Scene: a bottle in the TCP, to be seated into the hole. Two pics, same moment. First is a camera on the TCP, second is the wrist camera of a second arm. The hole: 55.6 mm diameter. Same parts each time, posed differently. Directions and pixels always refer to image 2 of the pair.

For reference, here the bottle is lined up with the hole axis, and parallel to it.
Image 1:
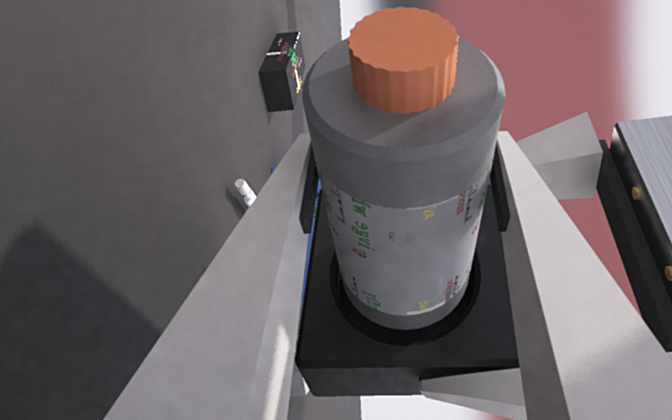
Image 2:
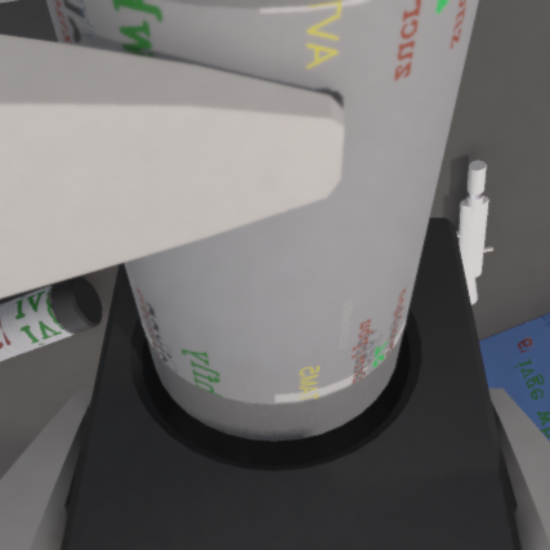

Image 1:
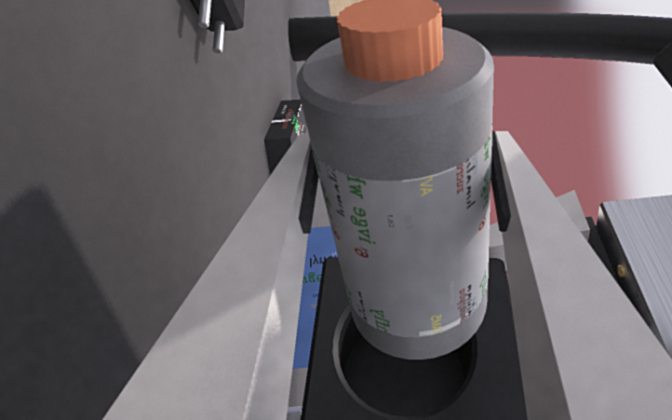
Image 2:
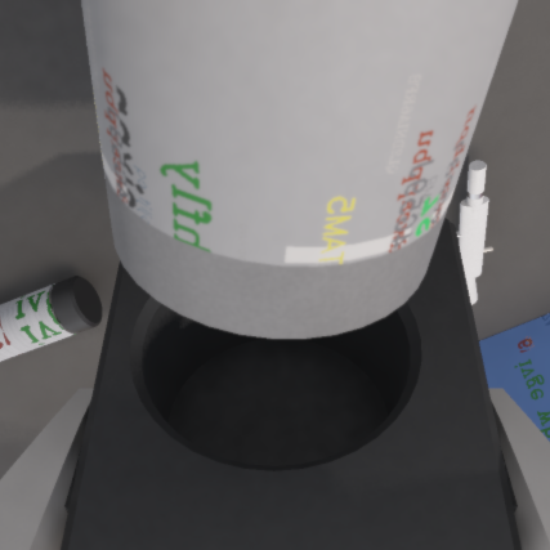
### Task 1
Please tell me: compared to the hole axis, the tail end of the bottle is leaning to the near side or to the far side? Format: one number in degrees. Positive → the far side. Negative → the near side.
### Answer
+6

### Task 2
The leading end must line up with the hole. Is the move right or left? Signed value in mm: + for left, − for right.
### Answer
+0.1

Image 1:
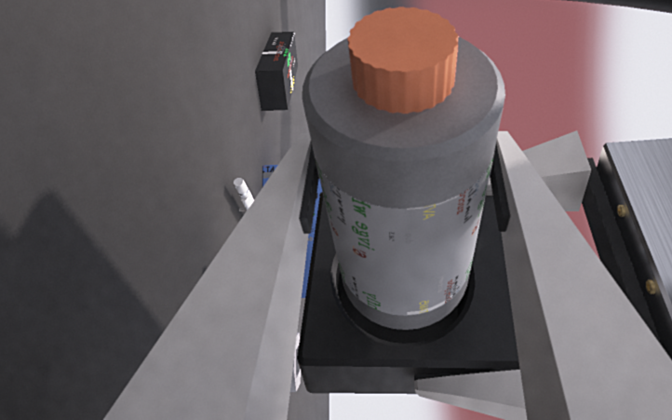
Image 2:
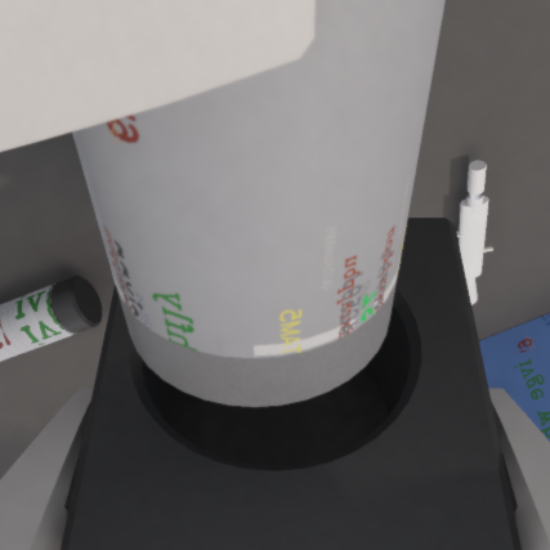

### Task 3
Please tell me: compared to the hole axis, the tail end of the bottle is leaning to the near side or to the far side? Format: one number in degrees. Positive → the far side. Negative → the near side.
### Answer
+4

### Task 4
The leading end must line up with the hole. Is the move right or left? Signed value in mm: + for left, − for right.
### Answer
-2.9

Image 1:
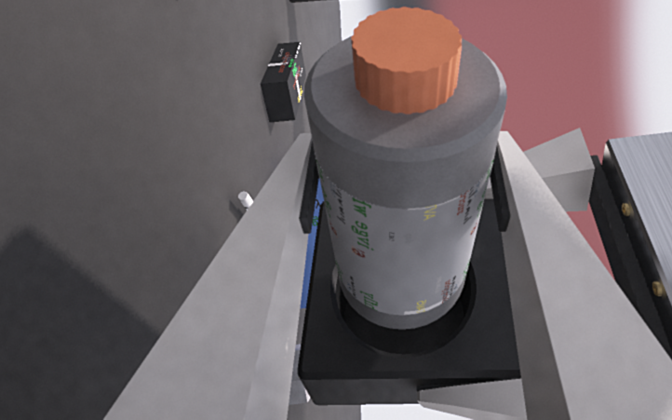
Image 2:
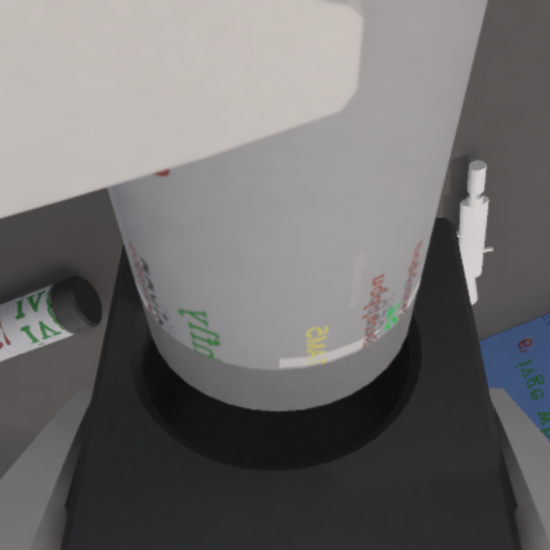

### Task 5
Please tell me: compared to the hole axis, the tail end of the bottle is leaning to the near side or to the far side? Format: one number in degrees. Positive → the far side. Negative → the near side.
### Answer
-1

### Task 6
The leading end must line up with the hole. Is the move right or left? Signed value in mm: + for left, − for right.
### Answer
+0.9
